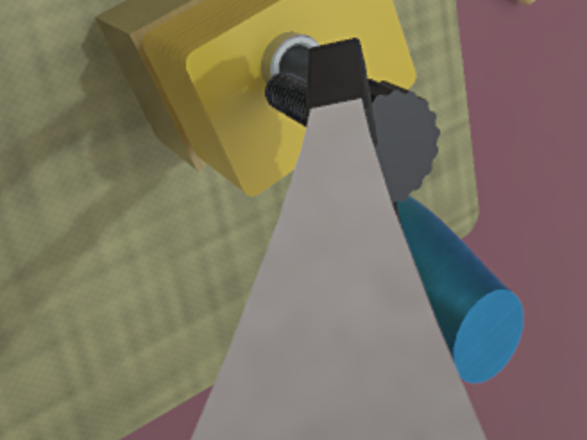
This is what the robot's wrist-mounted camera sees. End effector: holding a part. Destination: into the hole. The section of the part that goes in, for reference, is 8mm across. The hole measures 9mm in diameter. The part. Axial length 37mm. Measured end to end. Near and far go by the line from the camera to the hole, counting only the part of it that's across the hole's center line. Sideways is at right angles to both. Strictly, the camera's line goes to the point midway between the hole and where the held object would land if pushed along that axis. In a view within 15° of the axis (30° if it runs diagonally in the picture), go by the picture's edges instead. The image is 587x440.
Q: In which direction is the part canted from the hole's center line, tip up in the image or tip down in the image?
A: up
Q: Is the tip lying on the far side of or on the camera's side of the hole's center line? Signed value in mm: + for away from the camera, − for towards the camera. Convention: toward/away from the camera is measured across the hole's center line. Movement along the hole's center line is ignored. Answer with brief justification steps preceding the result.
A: Tip at (281, 90), hole at (299, 66)
Gap along the axis ≈ 1.8 mm
Pushed straight in, it lands at (276, 88)
Its miss has a component of 12.6 px towards the camera
Scale that way ≈ 4.01 px/mm
Offset = 12.6 / 4.01 = 3.1 mm
=> -3.1
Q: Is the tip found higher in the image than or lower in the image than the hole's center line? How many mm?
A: lower, 5.9 mm
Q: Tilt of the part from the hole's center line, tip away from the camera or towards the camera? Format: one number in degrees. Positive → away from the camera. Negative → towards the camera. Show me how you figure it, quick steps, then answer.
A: If it were straight, the part would be seen about 34° from end-on
It's seen about 32° from end-on
Its tail end leans 34 - 32 = 2° towards the camera, so its tip points away from the camera
=> 2
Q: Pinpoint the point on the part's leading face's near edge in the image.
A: (266, 84)
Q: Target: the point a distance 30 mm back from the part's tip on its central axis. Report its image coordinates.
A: (365, 135)
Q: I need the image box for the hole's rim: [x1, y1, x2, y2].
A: [280, 45, 317, 87]
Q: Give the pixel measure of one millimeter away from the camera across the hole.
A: 4.0
